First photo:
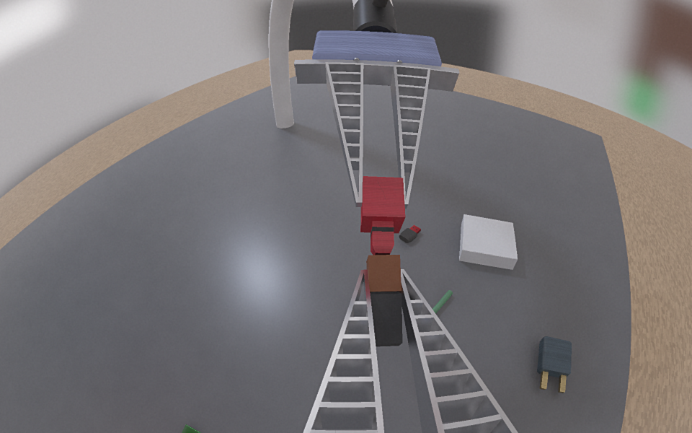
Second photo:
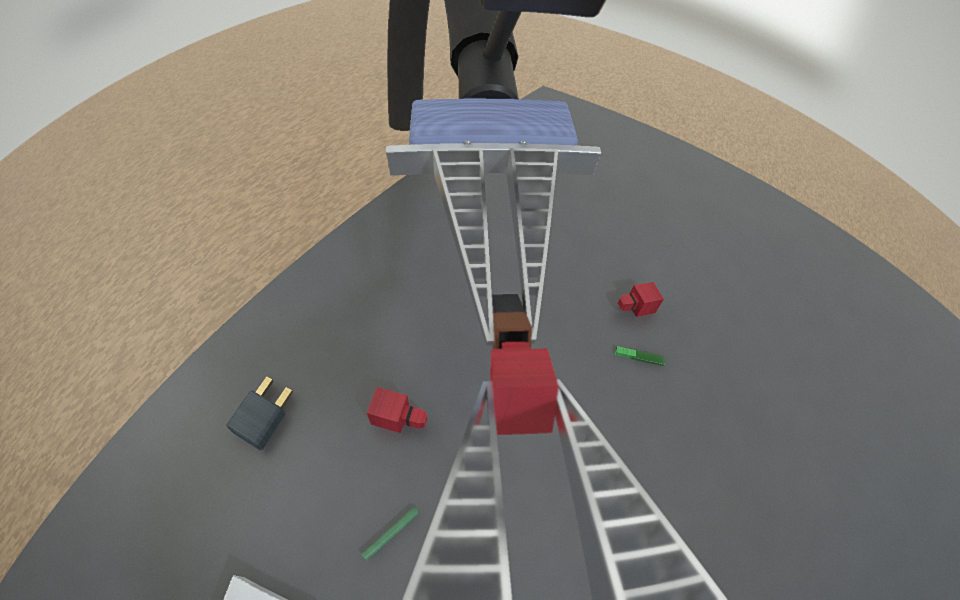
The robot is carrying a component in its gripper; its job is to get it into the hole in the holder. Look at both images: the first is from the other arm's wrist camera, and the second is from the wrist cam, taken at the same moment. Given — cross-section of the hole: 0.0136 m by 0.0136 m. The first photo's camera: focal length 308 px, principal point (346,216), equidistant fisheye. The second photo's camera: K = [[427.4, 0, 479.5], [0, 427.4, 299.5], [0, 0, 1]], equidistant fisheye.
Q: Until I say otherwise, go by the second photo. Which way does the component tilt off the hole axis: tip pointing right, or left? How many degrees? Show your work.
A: Tip at (514,349)
30 mm back along its center line: (521,390)
If it were straight, that would be at (524,383)
The difference has a component of 4.8 px left
At about 2.54 px/mm, that's 4.8 / 2.54 = 1.9 mm
Its back end leans asin(1.9 / 30) = 4° that way, so its tip points right
Answer: 4° right

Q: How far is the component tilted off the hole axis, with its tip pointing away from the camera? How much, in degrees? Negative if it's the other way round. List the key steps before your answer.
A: If it were straight, the component would be seen about 28° from end-on
It's seen about 33° from end-on
Its back end leans 33 - 28 = 5° farther from the camera, so its tip points closer to the camera
Answer: -5

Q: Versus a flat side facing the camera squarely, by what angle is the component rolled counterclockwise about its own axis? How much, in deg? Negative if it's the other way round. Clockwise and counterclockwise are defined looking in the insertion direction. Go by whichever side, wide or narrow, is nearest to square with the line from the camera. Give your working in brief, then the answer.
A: Across its tip, its midline runs from (505,349) to (522,349)
Square to the camera, that would run from (505,351) to (522,348)
So it's rolled about 11° clockwise
Answer: -11

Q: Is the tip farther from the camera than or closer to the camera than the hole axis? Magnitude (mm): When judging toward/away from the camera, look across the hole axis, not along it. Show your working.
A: The second photo: tip at (514,349), hole at (513,344)
The first photo: tip at (382,255), hole at (382,258)
Let g be the gap along the axis, d the offset away from the second photo's camera, and s the offset to the right in the second photo
s ≈ -0.4 mm
In the second photo it looks 2.2 mm out along the axis: 0.46 g + 0.89 d = 2.2
In the first photo it looks 1.6 mm out along the axis: 0.98 g - 0.18 d + 0.08 s = 1.6
Solving: g = 1.9 mm, d = 1.5 mm
Answer: 1.5 mm farther
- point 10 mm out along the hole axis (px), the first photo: (381,240)
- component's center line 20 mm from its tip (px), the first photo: (381,221)
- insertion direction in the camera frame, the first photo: [0.00, 0.94, -0.33]
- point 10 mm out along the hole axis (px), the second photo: (516,354)
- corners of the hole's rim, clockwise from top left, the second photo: (498,331), (528,330), (527,357), (498,358)
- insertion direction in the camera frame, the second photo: [-0.06, -0.35, 0.94]
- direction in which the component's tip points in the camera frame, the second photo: [-0.03, -0.44, 0.90]
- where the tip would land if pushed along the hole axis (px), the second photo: (513,347)
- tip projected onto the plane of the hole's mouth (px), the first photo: (382,258)
